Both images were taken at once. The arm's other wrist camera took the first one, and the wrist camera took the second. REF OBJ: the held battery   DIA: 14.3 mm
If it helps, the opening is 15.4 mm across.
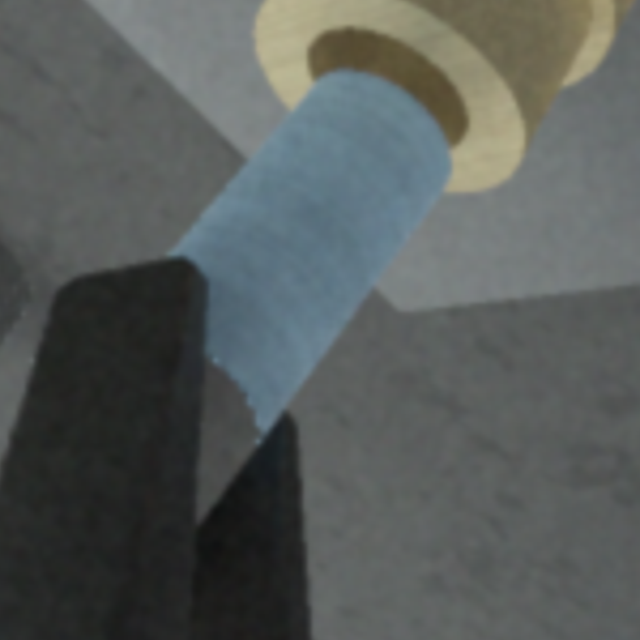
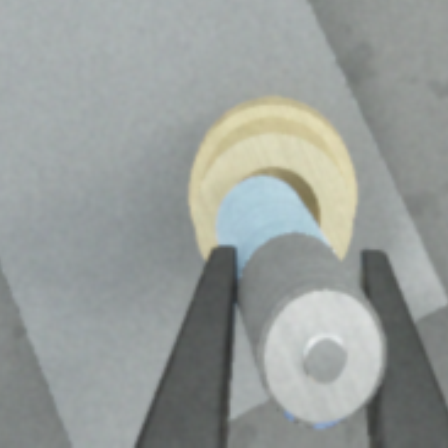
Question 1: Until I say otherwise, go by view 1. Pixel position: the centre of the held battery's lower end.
x=380, y=135
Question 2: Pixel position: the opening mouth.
x=386, y=92
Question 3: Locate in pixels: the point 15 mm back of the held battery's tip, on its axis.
x=288, y=252
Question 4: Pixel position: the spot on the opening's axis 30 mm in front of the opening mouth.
x=214, y=372
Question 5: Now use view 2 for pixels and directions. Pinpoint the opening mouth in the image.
x=273, y=217
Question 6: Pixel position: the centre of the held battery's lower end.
x=260, y=224
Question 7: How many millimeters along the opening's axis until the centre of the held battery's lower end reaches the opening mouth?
3 mm
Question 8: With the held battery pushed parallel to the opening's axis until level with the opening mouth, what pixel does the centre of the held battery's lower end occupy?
x=260, y=218
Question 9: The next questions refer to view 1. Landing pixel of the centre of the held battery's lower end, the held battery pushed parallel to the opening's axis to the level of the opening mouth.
x=396, y=109
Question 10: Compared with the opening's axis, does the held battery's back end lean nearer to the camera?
yes
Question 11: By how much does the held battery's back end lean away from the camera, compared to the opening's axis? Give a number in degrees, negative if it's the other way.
-5.9
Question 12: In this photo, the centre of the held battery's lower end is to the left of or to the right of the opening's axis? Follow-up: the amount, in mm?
1 mm right
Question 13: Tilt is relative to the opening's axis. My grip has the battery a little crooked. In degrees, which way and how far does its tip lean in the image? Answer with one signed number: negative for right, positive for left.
-5.6°
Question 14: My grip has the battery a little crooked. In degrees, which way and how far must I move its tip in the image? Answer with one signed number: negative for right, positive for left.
5.6°
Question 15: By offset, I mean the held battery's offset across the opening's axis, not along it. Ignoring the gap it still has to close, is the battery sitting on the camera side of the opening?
No
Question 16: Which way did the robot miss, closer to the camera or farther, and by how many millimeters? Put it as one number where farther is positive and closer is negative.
+2 mm
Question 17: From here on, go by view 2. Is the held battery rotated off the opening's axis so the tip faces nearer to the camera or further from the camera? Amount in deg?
0.8° further
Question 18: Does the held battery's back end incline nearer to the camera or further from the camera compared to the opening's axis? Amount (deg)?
0.8° nearer
